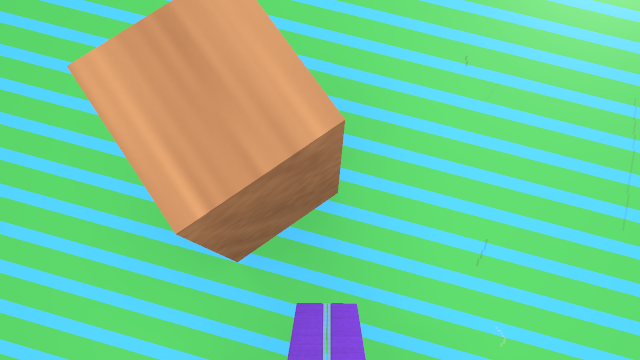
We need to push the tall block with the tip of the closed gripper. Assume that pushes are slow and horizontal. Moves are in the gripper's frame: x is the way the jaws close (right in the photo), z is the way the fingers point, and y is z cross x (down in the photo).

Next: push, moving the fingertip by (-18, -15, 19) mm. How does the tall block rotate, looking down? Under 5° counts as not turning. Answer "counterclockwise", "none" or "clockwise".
clockwise

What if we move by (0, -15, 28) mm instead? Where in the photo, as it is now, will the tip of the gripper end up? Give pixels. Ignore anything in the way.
(327, 197)

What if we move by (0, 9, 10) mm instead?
(326, 311)
